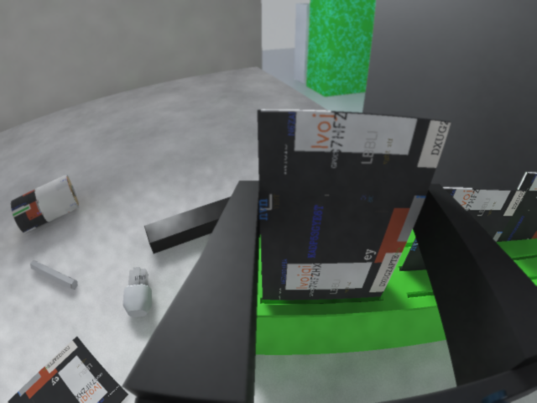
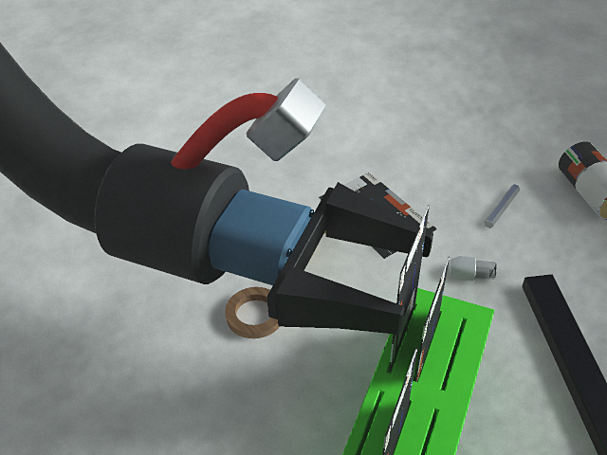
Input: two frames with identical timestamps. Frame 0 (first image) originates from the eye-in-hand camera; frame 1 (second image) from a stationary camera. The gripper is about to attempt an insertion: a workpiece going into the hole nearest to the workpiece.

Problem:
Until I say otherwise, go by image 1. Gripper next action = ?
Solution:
It's lined up and straight, so slide it straight in.
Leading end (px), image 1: (323, 298)
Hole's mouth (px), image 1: (323, 300)
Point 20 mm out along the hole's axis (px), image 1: (330, 274)
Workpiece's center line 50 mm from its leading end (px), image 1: (343, 216)
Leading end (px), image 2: (402, 335)
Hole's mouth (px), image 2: (402, 336)
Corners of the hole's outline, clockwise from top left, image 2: (412, 304), (415, 305), (390, 372), (387, 371)
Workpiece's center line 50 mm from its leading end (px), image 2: (409, 282)
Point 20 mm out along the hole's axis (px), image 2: (404, 316)
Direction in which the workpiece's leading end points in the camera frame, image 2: [0.02, 0.71, 0.71]
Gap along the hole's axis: 1.2 mm
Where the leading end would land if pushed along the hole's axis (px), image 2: (402, 336)
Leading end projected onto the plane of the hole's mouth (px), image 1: (323, 300)
